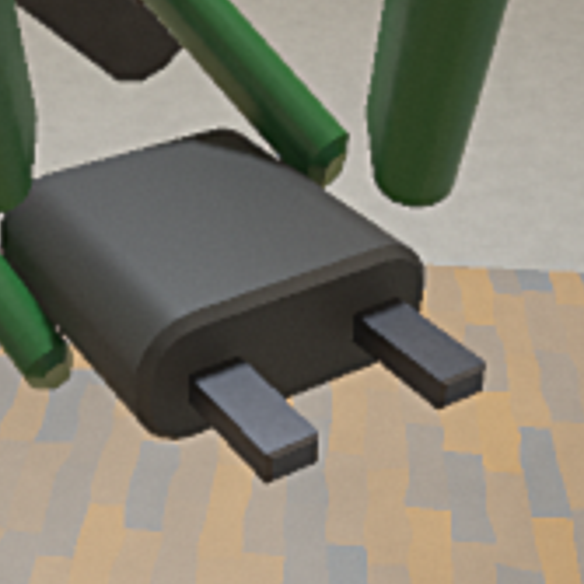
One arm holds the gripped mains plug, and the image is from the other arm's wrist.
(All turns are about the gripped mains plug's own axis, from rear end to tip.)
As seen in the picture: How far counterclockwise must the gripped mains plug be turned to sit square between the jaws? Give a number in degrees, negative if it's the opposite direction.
22.7
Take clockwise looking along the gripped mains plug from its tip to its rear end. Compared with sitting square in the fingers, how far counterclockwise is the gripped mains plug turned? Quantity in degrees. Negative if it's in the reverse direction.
-22.7
